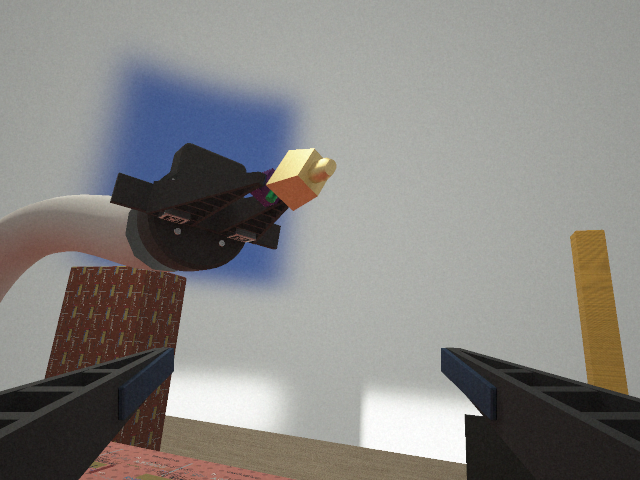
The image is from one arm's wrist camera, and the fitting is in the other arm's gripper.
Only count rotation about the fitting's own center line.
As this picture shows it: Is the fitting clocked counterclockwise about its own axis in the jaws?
no
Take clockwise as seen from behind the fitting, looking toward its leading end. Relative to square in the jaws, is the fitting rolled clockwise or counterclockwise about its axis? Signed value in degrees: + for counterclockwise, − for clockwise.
22.5
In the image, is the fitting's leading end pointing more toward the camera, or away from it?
toward
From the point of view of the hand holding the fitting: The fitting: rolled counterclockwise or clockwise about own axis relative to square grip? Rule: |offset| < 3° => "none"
counterclockwise
